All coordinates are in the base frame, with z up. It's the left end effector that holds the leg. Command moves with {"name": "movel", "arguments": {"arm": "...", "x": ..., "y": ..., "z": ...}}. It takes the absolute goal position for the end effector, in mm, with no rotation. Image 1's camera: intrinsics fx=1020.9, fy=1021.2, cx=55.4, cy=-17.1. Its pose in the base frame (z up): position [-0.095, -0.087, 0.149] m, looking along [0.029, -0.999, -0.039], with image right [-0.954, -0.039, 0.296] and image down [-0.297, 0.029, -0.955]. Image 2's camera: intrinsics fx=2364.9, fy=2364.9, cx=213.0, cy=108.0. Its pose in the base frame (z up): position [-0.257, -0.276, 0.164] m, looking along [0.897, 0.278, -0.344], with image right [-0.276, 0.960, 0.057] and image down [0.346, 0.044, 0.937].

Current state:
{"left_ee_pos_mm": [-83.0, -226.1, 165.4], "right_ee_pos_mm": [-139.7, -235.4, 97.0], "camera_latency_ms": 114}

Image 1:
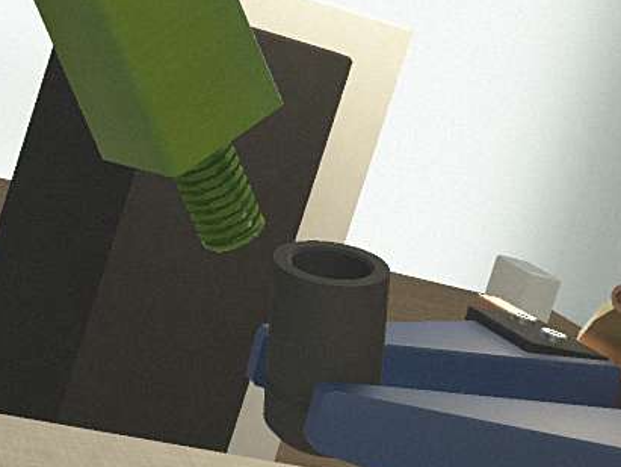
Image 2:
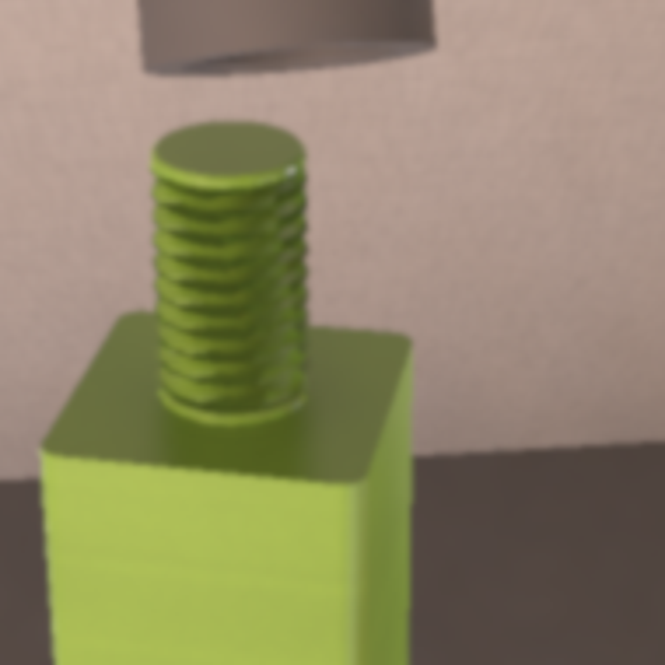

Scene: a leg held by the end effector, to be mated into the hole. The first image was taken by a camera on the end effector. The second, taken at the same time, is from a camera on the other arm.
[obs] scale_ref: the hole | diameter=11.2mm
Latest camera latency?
114 ms

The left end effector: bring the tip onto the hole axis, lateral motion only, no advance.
{"name": "movel", "arguments": {"arm": "left", "x": -96.8, "y": -226.5, "z": 169.2}}

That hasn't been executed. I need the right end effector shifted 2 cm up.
{"name": "movel", "arguments": {"arm": "right", "x": -139.7, "y": -235.4, "z": 117.0}}
